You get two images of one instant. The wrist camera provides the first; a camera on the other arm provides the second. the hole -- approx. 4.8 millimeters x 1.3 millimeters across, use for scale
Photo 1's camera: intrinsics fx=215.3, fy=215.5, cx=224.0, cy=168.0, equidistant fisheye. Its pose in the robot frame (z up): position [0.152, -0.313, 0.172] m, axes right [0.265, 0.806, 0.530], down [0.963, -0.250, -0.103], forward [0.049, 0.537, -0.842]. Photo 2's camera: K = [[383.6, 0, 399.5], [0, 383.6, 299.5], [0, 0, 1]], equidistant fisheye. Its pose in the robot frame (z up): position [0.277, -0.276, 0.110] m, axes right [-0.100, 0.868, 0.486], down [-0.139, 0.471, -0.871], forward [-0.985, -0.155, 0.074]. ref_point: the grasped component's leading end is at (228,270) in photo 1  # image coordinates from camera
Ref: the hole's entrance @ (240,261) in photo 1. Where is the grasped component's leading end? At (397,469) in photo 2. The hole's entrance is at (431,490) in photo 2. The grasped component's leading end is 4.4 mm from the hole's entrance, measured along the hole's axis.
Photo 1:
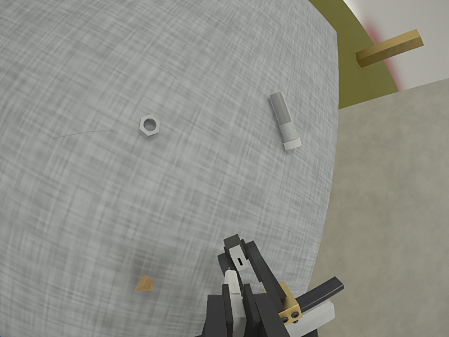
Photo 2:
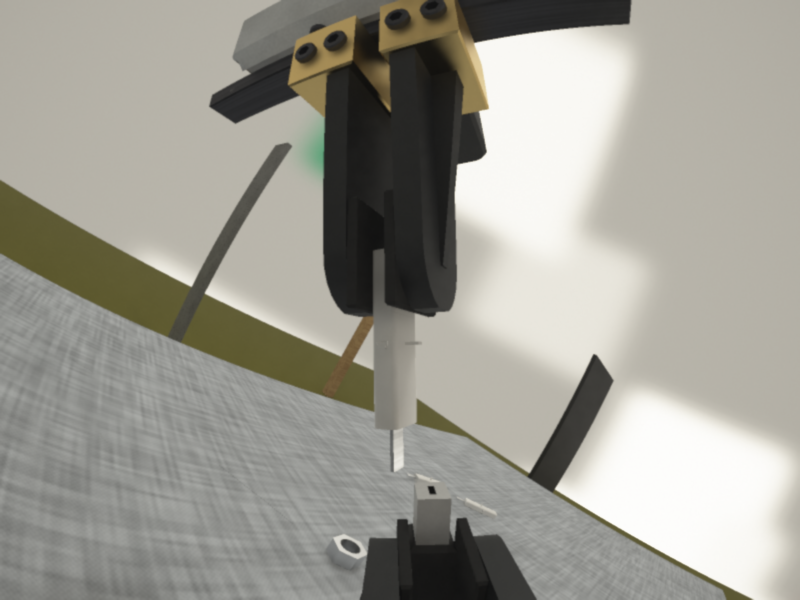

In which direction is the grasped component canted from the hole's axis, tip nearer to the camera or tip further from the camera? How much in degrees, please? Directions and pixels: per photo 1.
further, 1 degree
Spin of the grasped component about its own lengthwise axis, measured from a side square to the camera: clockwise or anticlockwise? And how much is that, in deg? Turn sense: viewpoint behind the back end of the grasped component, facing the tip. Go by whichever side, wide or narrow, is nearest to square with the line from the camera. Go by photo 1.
Hard to tell from this view: probably between 37 degrees clockwise and 3 degrees clockwise. A closer look or another angle would help.
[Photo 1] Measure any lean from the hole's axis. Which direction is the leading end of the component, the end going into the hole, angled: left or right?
right
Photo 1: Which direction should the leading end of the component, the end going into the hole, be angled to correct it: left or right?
left
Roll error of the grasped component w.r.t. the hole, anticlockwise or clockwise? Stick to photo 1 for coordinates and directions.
clockwise
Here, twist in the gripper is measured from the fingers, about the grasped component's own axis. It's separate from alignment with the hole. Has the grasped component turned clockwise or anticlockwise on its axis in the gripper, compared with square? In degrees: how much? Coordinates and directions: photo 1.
Can't tell exactly from this view: somewhere between 27 degrees clockwise and 6 degrees anticlockwise. A closer look or another angle would help.
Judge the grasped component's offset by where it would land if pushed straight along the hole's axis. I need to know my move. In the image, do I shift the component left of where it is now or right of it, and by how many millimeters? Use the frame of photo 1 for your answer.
Right of it, 7 mm
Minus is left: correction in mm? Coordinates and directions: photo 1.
7 mm
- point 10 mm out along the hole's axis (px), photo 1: (243,270)
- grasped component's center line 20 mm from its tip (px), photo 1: (232,293)
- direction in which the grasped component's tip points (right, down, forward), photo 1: [-0.05, -0.03, 1.00]
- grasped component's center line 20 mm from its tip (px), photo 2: (395,366)
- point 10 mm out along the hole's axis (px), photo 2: (433,441)
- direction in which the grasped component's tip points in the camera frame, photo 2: [0.01, 0.99, -0.15]
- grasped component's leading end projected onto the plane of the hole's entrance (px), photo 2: (396,490)
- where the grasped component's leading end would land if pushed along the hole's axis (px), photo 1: (227,266)
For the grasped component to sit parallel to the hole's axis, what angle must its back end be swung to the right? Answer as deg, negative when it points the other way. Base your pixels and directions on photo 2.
2
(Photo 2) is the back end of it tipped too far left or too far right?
left
